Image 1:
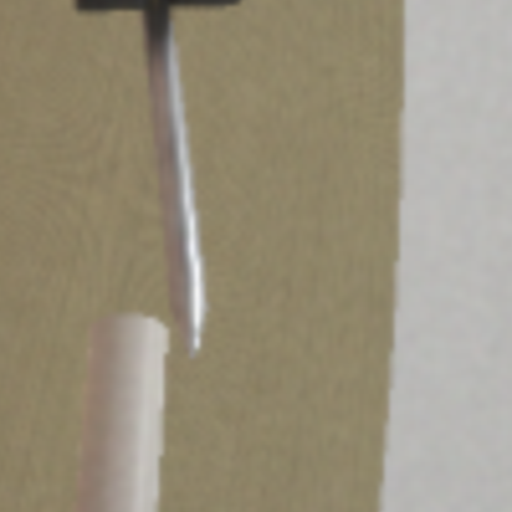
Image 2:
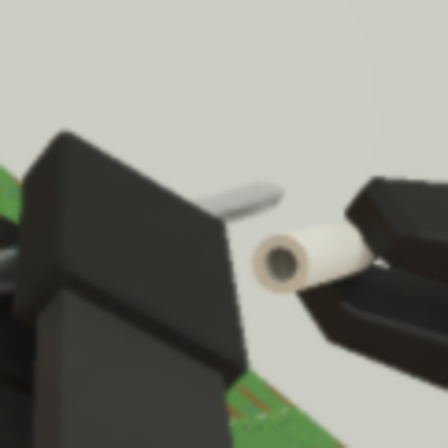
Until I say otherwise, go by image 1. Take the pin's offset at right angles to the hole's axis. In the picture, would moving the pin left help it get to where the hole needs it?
Yes
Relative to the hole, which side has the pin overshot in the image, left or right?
Right
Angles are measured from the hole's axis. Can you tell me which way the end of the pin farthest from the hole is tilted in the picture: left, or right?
Left
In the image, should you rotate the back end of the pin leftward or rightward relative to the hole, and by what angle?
Rightward, 6°
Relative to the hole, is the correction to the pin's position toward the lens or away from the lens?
Toward the lens
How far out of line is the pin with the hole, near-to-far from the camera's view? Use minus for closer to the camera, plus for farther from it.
+5.6 mm
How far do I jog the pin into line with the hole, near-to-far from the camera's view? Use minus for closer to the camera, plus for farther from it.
-5.6 mm
